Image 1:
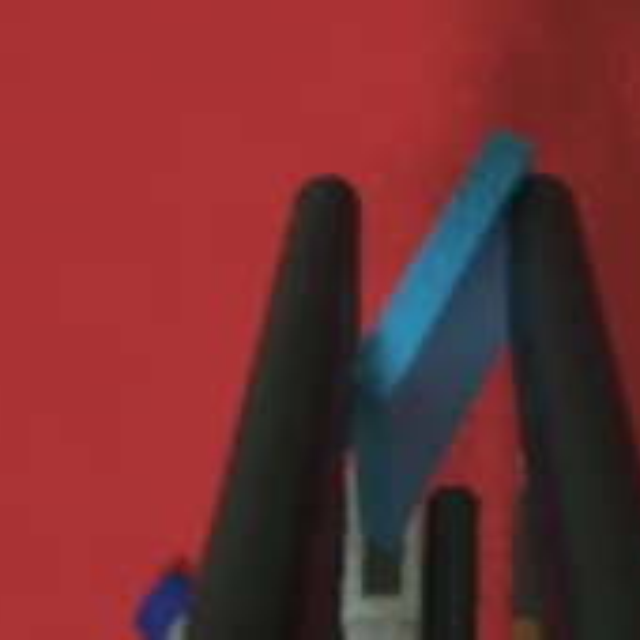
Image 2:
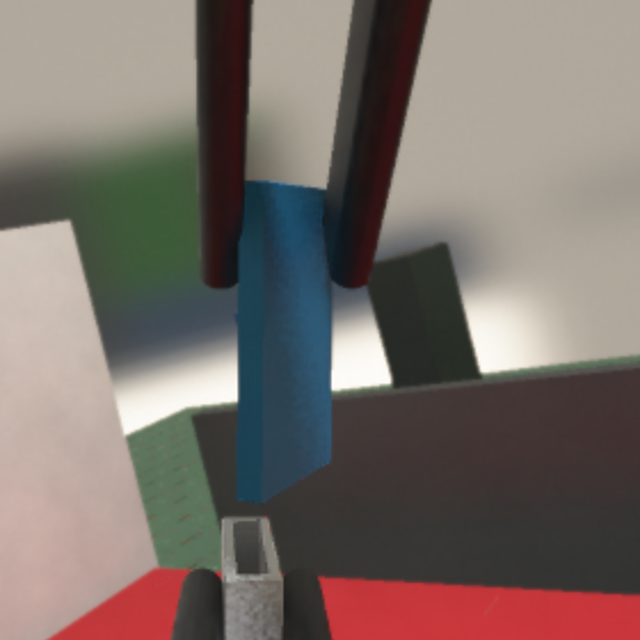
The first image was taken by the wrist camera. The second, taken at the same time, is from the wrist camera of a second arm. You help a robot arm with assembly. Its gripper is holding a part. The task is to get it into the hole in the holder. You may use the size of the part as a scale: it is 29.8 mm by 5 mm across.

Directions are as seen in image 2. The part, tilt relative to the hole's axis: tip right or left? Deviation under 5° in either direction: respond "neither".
neither
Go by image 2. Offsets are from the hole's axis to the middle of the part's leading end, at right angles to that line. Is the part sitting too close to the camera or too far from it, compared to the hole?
Too far
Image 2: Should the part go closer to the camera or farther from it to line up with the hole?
Closer
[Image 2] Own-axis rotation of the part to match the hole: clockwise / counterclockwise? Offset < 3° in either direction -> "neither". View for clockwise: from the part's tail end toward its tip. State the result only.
Counterclockwise
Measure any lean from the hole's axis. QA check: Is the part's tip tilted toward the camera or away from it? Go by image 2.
The tip is tilted 3° away from the camera.
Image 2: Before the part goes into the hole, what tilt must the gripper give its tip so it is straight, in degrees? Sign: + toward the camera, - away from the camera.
+3°
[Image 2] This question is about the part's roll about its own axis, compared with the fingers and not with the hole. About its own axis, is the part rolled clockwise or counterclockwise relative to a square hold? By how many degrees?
31° clockwise
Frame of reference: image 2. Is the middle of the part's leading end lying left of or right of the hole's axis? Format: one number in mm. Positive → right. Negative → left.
7
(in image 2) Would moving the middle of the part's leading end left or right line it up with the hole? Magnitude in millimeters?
7 mm left
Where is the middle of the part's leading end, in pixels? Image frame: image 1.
(438, 428)
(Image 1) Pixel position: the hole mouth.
(385, 463)
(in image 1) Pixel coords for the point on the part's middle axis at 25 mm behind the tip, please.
(440, 358)
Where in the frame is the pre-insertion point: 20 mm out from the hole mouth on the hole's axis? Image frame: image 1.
(381, 404)
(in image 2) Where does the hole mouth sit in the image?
(249, 544)
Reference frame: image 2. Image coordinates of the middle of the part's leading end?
(287, 479)
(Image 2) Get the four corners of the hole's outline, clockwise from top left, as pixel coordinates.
(232, 520), (258, 519), (269, 573), (237, 574)
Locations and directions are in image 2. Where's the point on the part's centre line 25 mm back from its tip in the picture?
(288, 346)
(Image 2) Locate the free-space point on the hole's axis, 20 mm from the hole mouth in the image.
(248, 435)
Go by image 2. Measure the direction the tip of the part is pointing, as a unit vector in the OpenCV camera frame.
[-0.01, 1.00, 0.02]
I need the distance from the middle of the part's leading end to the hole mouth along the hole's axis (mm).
12
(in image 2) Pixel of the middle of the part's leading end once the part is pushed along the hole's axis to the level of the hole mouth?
(287, 543)
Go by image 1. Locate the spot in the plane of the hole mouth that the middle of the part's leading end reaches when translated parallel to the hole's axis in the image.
(438, 461)
